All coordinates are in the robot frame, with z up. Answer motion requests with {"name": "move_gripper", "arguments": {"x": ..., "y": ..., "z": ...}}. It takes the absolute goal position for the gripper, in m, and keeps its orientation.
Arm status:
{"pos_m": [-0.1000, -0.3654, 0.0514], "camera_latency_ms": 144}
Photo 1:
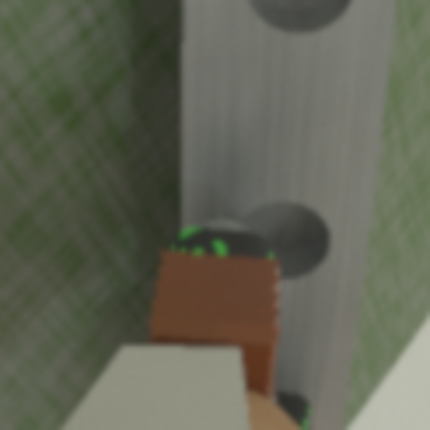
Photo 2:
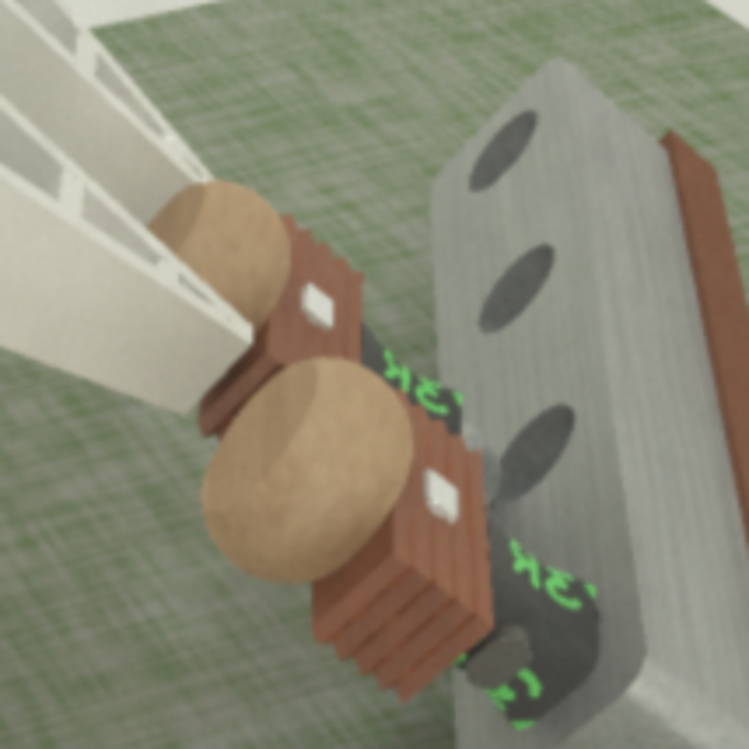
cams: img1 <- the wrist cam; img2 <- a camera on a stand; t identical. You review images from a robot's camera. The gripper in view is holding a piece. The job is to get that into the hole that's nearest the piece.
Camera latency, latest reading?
144 ms
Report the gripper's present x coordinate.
-0.1000 m
